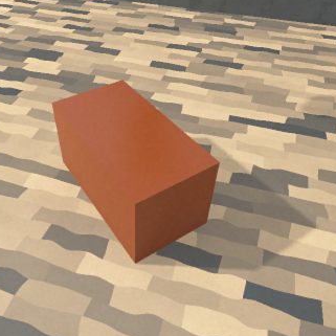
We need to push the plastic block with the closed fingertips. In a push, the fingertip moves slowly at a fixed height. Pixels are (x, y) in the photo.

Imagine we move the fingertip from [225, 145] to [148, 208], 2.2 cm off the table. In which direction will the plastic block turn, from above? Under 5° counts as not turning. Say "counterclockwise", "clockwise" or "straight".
clockwise

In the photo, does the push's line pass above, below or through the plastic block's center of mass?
Below it

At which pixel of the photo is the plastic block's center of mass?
[128, 162]
